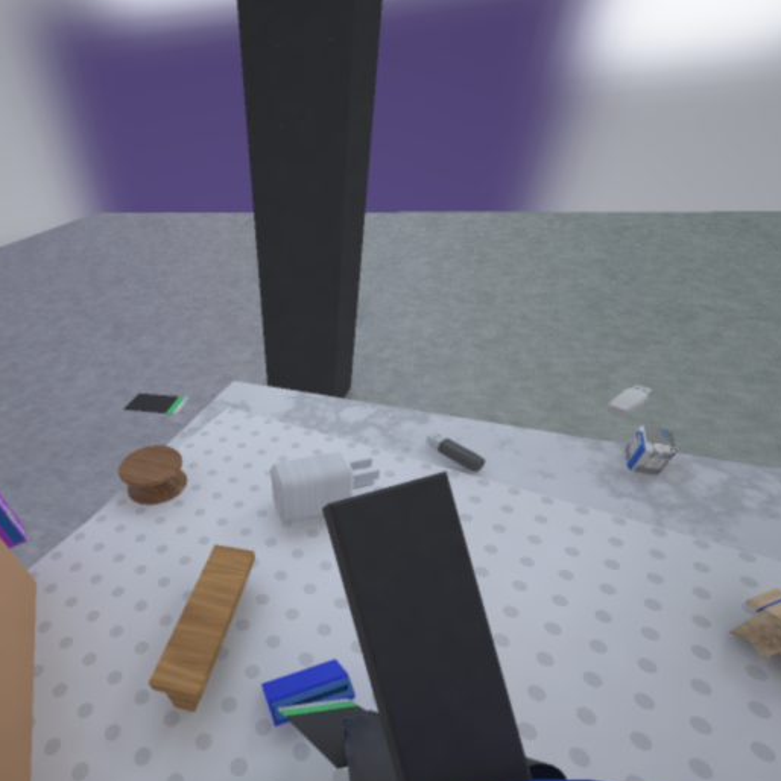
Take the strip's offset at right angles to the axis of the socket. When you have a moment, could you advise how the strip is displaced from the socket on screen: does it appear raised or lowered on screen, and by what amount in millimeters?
Lowered, 1.3 mm
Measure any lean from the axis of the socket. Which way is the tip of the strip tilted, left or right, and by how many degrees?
Left, 11 degrees
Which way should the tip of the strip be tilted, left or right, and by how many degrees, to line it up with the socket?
Right, 11 degrees
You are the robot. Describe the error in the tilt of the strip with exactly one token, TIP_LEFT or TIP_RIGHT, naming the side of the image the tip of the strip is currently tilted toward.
TIP_LEFT
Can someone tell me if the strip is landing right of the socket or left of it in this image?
It's landing left of it.
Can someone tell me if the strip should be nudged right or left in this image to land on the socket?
It should be nudged right.
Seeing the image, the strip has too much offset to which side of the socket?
The left
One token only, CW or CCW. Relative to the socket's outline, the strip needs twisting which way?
CCW
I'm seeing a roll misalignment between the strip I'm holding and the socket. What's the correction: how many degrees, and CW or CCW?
13° CCW
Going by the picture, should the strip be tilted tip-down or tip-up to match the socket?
tip-down
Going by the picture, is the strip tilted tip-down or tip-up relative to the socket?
tip-up
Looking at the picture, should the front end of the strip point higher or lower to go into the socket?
lower
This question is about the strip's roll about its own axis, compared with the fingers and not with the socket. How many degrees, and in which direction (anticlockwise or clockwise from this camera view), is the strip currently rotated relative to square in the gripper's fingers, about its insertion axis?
13°, clockwise
